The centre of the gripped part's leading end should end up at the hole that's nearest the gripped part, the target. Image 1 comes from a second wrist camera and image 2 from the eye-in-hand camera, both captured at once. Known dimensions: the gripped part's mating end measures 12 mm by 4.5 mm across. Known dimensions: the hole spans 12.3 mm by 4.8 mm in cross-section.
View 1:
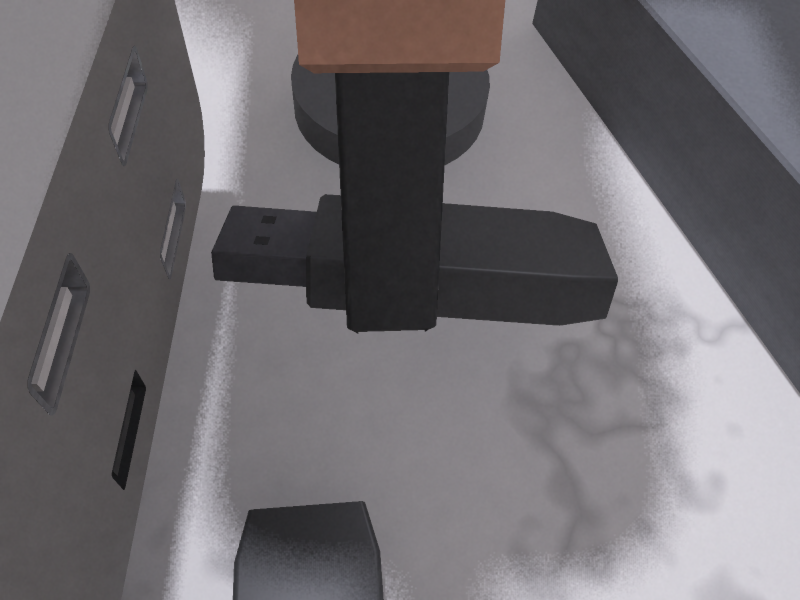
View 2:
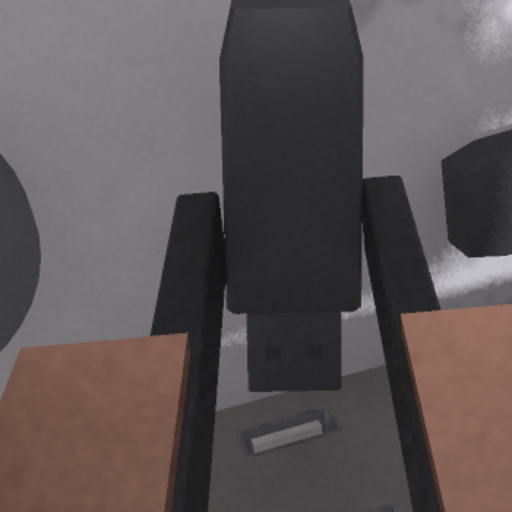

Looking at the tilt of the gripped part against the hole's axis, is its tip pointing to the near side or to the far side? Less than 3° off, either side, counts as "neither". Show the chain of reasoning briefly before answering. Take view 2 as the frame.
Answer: If it were straight, the gripped part would be seen about 56° from end-on
It's seen about 58° from end-on
Its rear end leans 58 - 56 = 2° to the far side, so its tip points to the near side
So: neither
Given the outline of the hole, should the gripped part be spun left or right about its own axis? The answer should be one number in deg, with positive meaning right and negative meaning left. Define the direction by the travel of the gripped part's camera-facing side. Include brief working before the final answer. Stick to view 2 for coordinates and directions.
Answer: Across its tip, its midline runs from [248, 383] to [340, 381]
Matched to the hole, that would run from [250, 392] to [336, 373]
So it's rolled about 20° left
So: 20
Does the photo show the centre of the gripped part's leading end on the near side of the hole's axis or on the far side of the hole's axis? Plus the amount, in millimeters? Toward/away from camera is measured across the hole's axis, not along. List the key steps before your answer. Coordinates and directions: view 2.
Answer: View 2: tip at [294, 382], hole at [288, 431]
View 1: tip at [222, 241], hole at [173, 228]
Let g be the gap along the axis, d the offset away from view 2's camera, and s the offset to the right in view 2
s ≈ 1.1 mm
In view 2 it looks 5.9 mm out along the axis: 0.8 g + 0.59 d = 5.9
In view 1 it looks 1.6 mm across the axis (down is positive): 0.85 d + 0.53 s = 1.6
Solving: g = 6.5 mm, d = 1.2 mm
So: 1.2 mm to the far side
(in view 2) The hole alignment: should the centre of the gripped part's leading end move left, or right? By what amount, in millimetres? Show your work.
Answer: Tip at [294, 382], hole at [288, 431]
Gap along the axis ≈ 6.5 mm
Pushed straight in, it lands at [296, 425]
Its miss has a component of 8.7 px right
Scale that way ≈ 7.59 px/mm
Offset = 8.7 / 7.59 = 1.1 mm
So: 1.1 mm left
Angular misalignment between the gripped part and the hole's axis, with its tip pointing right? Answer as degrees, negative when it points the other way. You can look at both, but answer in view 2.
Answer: -3
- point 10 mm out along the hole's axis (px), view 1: [249, 229]
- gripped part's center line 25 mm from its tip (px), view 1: [411, 255]
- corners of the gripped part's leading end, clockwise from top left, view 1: [231, 204], [233, 232], [213, 281], [210, 251]
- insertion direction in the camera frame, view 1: [-1.00, -0.02, -0.04]
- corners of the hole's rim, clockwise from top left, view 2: [238, 433], [324, 409], [338, 428], [250, 454]
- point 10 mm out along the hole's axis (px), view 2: [284, 365]
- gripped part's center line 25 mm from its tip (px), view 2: [292, 204]
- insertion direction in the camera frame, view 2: [0.05, 0.95, 0.30]
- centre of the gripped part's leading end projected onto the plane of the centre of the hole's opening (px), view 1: [172, 240]
